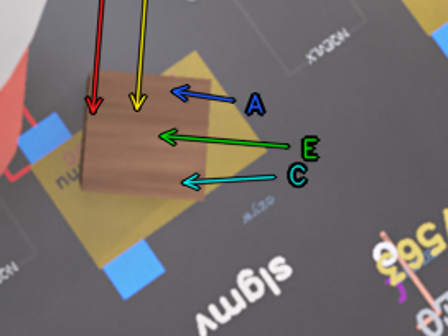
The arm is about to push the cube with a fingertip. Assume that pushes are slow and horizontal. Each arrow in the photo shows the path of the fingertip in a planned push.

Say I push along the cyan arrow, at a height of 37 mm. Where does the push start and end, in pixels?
From (274, 177) to (184, 182)

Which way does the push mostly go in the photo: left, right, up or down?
left

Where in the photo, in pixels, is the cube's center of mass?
(139, 134)

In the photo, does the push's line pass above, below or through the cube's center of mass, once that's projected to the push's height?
Below it

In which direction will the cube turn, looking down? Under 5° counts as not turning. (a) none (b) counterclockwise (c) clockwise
c
